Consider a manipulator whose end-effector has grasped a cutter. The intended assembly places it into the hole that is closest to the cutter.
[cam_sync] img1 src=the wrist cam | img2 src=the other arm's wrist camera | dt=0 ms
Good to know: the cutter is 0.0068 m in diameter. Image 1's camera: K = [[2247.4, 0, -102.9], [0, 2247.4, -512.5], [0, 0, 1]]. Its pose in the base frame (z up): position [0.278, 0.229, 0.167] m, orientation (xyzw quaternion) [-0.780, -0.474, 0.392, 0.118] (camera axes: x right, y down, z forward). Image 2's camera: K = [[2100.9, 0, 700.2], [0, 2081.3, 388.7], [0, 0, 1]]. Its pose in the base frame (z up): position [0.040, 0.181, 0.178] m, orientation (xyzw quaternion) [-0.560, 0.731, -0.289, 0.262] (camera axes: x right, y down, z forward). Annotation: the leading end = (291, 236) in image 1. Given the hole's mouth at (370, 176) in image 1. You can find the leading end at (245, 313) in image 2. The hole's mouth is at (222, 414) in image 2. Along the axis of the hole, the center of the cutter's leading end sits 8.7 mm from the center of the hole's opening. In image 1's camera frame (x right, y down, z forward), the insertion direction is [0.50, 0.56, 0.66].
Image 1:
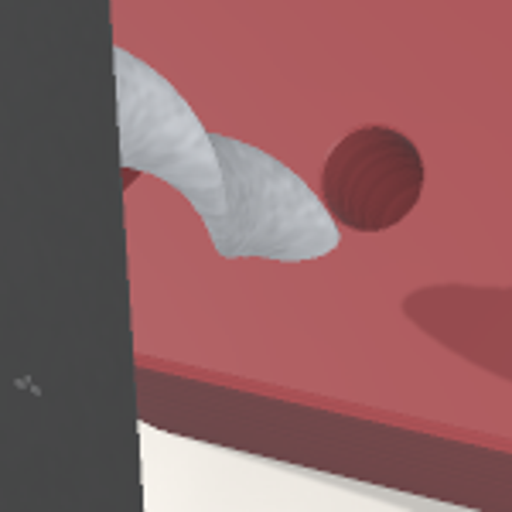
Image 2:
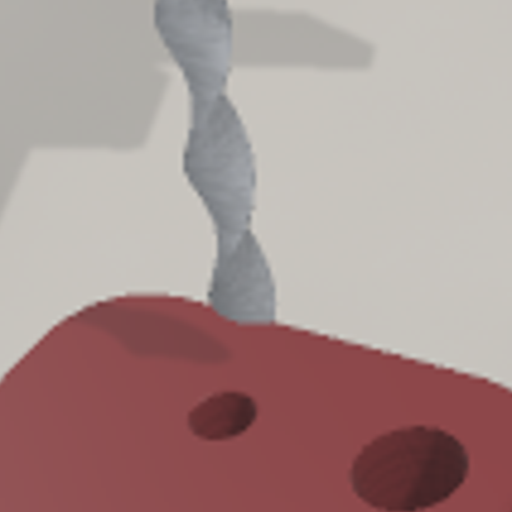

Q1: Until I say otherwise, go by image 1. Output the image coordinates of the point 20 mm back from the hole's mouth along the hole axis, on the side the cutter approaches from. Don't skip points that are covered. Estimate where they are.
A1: (254, 62)
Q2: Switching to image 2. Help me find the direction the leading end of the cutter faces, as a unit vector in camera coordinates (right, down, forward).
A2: [-0.02, 0.72, 0.70]
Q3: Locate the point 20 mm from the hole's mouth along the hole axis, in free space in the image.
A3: (178, 273)
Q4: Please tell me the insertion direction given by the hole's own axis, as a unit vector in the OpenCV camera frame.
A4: [0.06, 0.72, 0.70]
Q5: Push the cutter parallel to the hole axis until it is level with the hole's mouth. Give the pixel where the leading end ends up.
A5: (262, 372)
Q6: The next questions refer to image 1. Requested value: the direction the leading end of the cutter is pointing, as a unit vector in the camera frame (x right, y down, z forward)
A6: [0.56, 0.53, 0.64]
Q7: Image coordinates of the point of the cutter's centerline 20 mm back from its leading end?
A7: (135, 129)
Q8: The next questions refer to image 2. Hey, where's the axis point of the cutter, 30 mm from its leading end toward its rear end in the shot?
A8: (203, 80)
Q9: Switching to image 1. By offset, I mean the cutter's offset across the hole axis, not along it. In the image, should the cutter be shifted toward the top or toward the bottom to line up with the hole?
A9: Toward the top
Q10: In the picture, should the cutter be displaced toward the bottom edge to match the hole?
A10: No
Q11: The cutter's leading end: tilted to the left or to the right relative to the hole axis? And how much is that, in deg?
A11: right, 4 degrees
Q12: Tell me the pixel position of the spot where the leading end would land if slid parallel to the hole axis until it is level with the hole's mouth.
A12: (341, 280)
